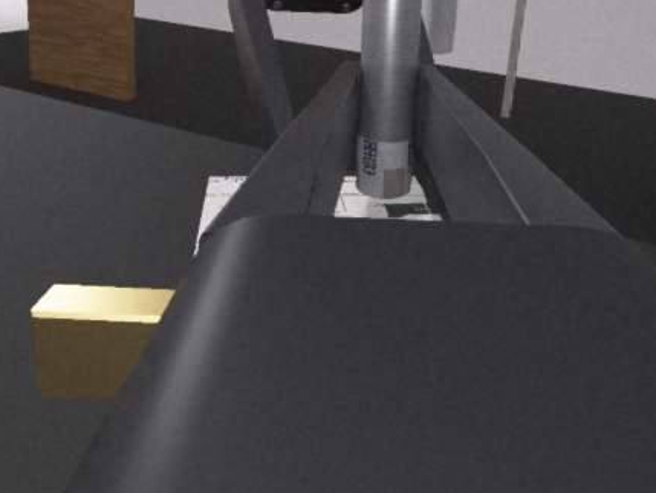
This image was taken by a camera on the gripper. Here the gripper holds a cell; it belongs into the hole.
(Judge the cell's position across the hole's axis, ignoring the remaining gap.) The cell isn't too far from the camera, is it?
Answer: Yes, it is.
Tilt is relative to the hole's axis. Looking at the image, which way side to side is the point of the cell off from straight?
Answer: Right
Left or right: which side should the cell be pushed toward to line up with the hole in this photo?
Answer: right
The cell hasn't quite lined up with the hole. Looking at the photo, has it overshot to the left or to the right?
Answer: It has overshot to the left.
